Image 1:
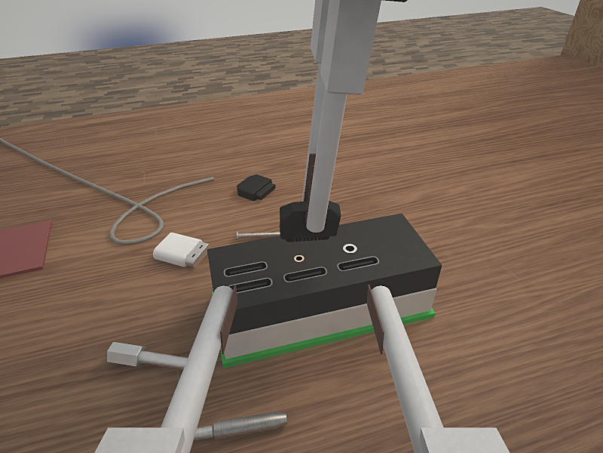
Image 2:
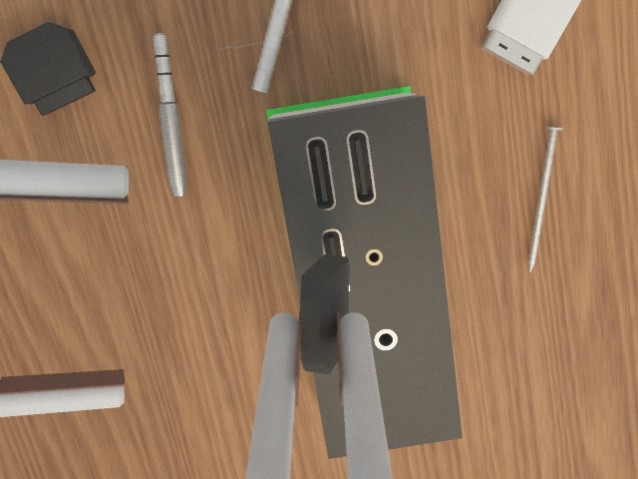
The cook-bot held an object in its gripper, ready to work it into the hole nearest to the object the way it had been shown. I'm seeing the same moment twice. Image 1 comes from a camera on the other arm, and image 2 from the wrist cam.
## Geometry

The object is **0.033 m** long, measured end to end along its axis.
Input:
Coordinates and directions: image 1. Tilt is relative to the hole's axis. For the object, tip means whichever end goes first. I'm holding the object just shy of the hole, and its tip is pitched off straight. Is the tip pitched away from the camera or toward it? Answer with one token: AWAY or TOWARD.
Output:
AWAY
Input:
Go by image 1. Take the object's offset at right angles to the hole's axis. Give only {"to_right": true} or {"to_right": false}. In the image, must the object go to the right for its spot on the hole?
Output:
{"to_right": false}
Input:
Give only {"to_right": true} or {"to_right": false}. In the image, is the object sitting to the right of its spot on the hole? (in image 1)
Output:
{"to_right": true}
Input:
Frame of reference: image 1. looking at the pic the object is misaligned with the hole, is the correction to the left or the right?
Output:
to the left
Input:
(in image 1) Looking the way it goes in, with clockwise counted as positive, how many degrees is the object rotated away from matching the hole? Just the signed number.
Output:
+9
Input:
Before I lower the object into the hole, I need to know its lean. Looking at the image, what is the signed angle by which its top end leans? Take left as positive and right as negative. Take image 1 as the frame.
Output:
-4°
